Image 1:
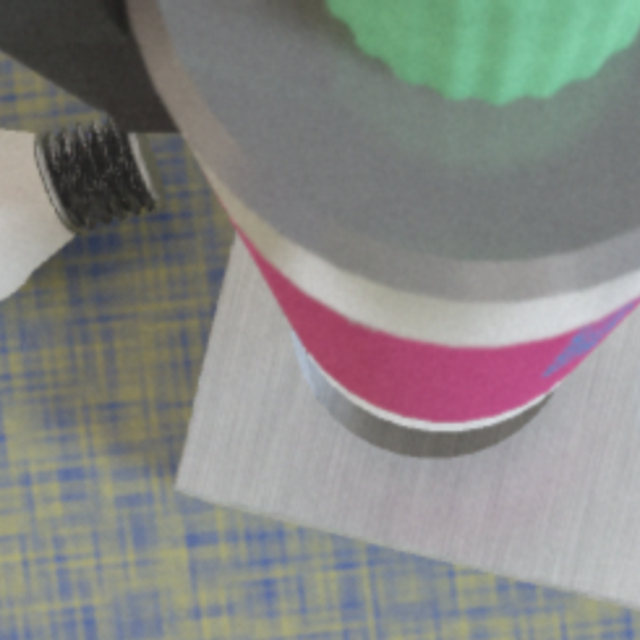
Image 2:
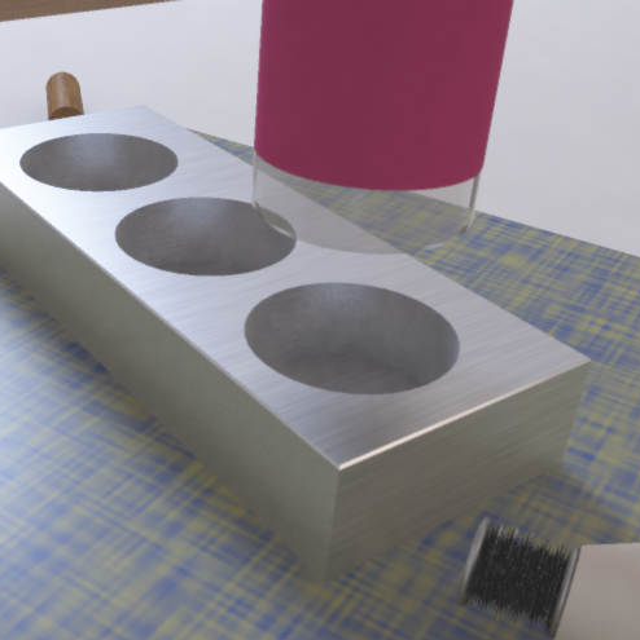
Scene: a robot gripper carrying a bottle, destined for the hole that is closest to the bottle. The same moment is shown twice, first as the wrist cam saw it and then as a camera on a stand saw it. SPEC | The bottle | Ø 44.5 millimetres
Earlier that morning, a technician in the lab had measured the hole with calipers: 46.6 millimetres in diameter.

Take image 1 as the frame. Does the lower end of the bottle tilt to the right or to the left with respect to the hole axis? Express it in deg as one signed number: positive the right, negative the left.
-2
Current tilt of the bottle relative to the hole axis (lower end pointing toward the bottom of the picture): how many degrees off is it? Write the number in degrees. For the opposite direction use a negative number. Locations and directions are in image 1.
-3
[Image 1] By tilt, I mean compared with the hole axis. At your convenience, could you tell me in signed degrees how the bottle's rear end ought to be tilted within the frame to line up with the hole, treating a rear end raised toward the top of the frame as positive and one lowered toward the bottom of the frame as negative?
+3°
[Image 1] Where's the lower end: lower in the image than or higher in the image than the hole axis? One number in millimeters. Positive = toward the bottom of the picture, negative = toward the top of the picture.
0.5
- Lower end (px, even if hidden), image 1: [444, 268]
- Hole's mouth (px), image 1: [433, 314]
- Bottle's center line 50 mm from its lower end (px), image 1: [461, 135]
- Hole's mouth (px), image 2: [351, 333]
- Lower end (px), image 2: [360, 214]
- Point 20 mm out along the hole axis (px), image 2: [361, 250]
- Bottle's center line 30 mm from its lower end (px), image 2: [378, 61]
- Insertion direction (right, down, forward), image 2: [-0.04, 0.82, 0.56]
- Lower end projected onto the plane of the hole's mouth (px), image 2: [346, 329]
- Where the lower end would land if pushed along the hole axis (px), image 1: [444, 318]
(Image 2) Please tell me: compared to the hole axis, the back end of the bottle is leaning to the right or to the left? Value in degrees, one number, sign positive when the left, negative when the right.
0
